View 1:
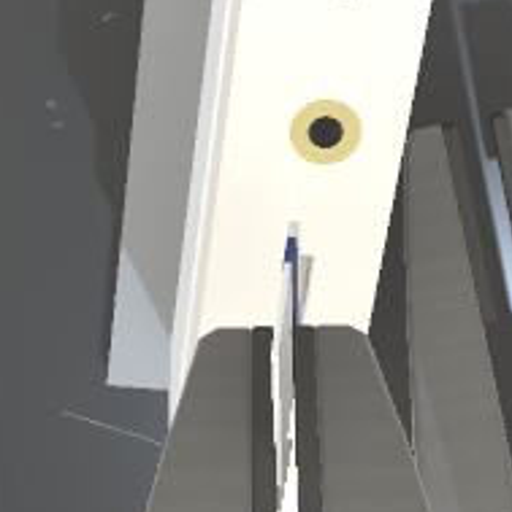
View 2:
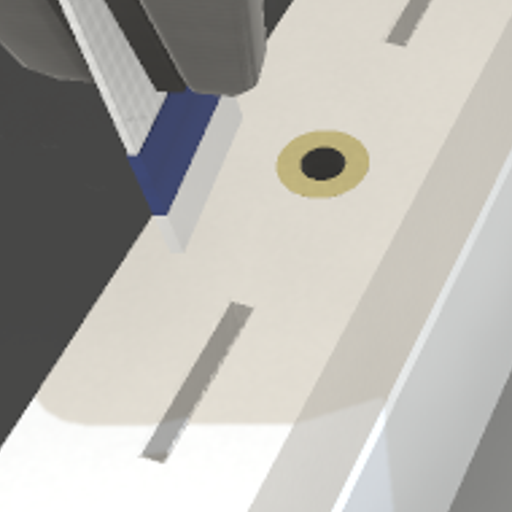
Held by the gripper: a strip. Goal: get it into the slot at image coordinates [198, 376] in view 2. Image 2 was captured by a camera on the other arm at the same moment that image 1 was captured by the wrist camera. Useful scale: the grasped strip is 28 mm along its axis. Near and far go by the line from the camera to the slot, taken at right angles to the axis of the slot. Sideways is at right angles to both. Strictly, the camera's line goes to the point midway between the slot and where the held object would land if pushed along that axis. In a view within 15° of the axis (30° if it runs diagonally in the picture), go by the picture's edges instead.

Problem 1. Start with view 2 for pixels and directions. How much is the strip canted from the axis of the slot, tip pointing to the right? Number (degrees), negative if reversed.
4.9
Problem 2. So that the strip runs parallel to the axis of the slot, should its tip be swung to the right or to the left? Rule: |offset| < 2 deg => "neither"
left
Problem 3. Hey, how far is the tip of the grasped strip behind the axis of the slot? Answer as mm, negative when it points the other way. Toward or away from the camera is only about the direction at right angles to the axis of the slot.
10.1
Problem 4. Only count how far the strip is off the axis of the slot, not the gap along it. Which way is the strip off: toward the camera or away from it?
Away from the camera, 10.1 mm.
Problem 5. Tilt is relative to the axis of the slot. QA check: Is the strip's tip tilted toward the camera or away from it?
The tip is tilted 6.0° toward the camera.
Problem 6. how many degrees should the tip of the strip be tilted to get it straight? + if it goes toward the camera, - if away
-6.0°
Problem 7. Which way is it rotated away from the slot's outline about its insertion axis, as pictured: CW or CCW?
CCW
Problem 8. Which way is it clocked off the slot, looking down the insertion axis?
Counterclockwise
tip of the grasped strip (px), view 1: (296, 282)
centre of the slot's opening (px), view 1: (295, 314)
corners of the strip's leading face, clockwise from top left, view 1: (289, 221), (299, 221), (302, 341), (292, 341)
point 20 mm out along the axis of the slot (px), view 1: (306, 409)
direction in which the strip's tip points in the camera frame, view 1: [0.07, -0.43, 0.90]
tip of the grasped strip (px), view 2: (208, 182)
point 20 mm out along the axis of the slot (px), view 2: (141, 211)
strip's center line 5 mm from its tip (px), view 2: (188, 134)
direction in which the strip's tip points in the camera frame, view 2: [0.11, 0.59, 0.80]
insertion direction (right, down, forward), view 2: [-0.01, 0.53, 0.85]
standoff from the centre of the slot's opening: 11.0 mm
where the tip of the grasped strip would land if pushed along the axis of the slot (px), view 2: (232, 271)
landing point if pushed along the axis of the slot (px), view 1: (290, 235)
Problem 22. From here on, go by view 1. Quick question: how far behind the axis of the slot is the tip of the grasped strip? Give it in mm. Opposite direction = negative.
-11.4
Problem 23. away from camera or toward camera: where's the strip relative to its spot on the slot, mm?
toward camera, 11.4 mm
